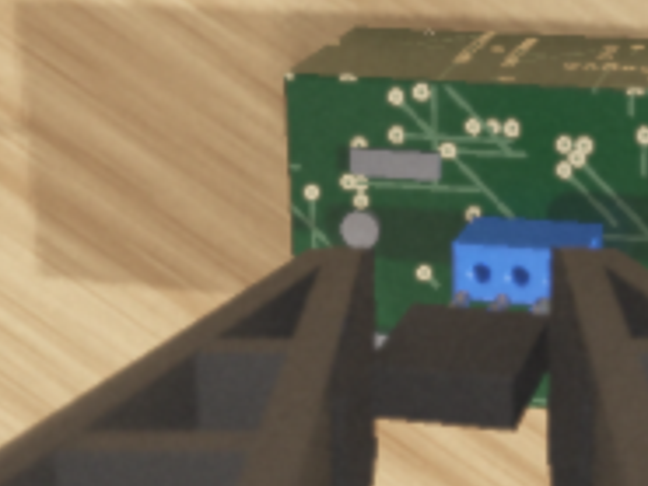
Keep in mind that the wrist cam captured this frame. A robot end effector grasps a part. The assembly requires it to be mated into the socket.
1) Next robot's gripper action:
It's lined up and straight, so slide it straight in.
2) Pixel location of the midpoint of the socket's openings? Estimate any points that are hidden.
(518, 277)
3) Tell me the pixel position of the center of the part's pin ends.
(503, 300)
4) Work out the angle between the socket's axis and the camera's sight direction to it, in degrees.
23
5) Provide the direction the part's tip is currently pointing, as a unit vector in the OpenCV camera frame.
[0.24, -0.31, 0.92]
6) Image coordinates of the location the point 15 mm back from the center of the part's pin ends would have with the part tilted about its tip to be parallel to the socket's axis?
(460, 366)
